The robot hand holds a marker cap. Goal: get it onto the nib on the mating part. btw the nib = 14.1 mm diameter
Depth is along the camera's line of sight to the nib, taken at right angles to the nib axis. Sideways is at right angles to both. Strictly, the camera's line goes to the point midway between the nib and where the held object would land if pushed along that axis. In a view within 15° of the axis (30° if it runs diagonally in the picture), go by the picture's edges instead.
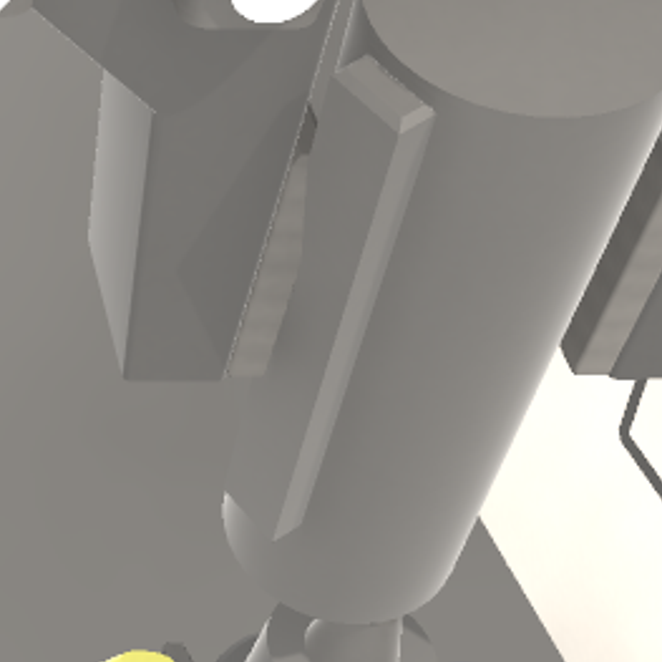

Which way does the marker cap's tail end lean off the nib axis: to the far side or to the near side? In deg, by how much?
near side, 11°

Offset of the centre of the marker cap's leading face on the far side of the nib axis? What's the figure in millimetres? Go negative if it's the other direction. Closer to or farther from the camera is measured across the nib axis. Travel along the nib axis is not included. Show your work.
Leading end at (338, 524), nib at (372, 602)
Gap along the axis ≈ 3.7 mm
Pushed straight on, it lands at (326, 555)
Its miss has a component of 25.9 px to the far side
Scale that way ≈ 10.02 px/mm
Offset = 25.9 / 10.02 = 2.6 mm
Final answer: 2.6
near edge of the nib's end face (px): (364, 622)
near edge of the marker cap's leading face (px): (299, 614)
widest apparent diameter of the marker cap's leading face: 239 px
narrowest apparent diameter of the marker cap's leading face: 190 px
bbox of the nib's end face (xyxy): [343, 579, 402, 626]
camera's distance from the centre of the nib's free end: 15.5 cm
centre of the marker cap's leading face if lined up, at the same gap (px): (386, 572)
